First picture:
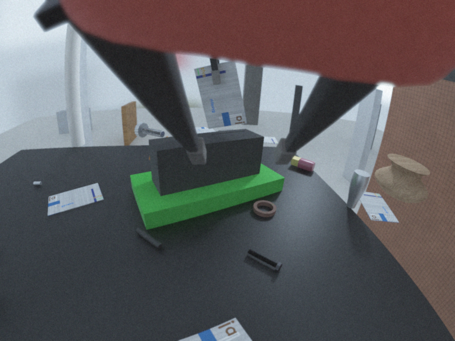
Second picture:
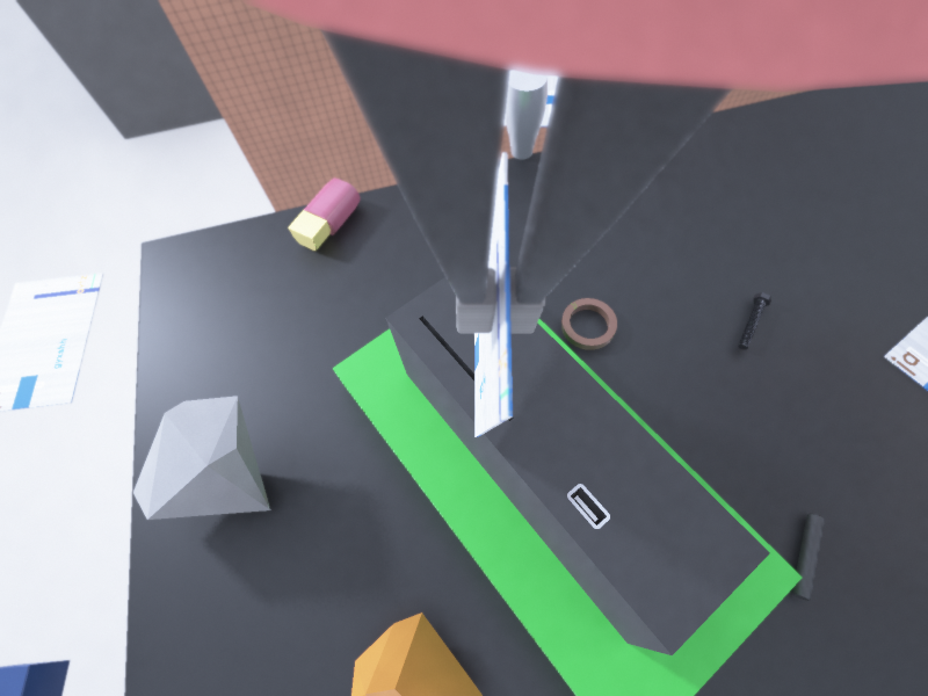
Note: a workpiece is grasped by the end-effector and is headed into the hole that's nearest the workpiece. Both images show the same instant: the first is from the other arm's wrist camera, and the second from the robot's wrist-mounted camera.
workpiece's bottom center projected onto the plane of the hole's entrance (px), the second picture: (476, 372)
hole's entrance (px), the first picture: (229, 132)
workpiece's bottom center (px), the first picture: (227, 126)
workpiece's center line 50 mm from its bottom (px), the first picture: (219, 90)
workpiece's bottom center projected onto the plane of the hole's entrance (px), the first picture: (226, 133)
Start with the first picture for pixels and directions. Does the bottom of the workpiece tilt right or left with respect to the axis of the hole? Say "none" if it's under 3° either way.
right
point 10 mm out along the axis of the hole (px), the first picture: (229, 125)
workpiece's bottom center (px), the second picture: (476, 360)
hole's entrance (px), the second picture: (463, 365)
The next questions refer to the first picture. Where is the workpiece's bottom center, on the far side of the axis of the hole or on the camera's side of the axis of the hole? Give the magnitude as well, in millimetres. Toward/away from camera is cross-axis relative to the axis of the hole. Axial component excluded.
camera's side, 5 mm
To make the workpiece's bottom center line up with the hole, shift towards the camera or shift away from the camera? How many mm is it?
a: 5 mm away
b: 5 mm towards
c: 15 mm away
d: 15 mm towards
a
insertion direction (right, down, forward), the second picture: [0.05, 0.45, 0.89]
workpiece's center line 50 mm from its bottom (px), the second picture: (489, 324)
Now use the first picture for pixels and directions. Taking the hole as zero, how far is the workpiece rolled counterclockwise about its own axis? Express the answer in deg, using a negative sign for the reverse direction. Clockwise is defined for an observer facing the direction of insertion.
-38
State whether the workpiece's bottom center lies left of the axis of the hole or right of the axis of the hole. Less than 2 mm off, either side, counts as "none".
left
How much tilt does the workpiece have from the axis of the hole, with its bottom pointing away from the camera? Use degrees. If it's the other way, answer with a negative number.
4
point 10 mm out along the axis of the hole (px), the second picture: (462, 354)
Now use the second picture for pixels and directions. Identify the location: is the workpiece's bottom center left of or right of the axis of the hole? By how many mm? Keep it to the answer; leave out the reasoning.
right, 5 mm
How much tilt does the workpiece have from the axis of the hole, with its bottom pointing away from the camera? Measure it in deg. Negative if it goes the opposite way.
15
